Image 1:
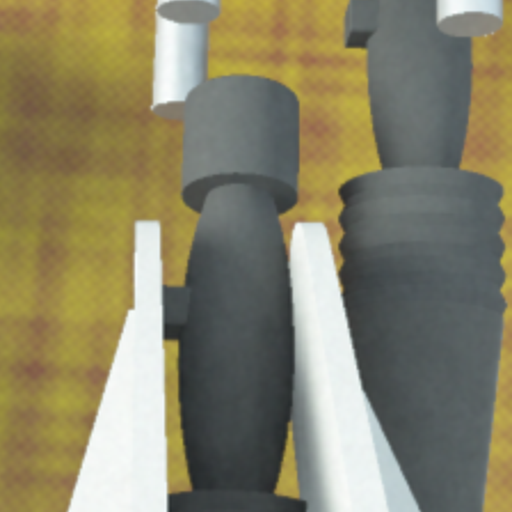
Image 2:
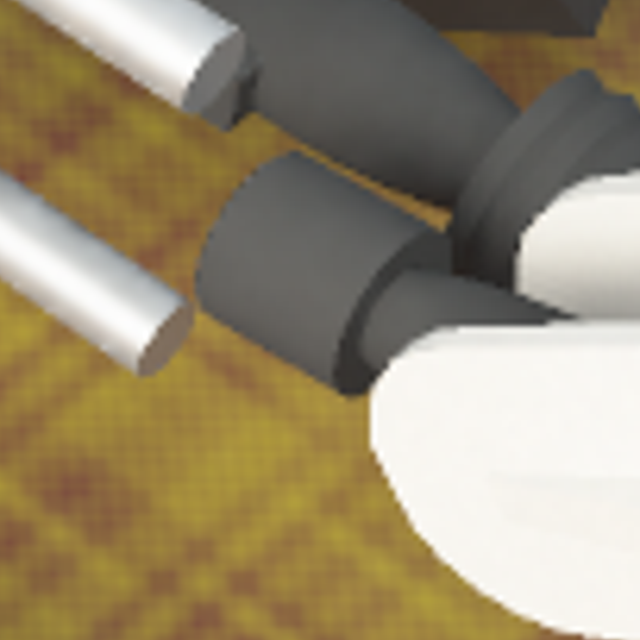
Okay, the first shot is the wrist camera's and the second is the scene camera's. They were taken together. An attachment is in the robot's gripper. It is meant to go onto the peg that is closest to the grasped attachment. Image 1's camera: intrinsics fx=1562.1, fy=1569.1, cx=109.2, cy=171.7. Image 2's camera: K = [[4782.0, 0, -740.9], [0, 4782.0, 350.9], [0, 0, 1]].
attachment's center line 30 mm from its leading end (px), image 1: (235, 399)
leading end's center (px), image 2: (251, 232)
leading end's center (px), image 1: (241, 100)
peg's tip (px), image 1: (179, 110)
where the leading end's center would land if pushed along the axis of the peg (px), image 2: (241, 225)
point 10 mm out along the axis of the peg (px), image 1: (175, 205)
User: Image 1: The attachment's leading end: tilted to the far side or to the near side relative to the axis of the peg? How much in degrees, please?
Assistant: far side, 7°
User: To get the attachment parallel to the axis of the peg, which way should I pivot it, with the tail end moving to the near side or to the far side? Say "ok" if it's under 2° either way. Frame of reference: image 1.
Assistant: far side
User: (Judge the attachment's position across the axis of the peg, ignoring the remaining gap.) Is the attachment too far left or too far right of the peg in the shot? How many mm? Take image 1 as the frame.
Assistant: Right, 6 mm
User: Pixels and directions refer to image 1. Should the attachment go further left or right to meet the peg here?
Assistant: left
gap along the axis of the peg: 1 mm
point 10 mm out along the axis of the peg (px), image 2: (300, 433)
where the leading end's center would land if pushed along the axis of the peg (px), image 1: (242, 93)
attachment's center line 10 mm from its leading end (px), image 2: (389, 311)
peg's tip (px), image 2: (167, 340)
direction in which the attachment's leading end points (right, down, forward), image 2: [-0.69, -0.48, 0.55]
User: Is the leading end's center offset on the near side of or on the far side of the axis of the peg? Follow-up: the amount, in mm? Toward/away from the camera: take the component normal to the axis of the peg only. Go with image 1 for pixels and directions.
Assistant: near side, 5 mm
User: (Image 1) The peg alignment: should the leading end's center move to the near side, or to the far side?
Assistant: far side
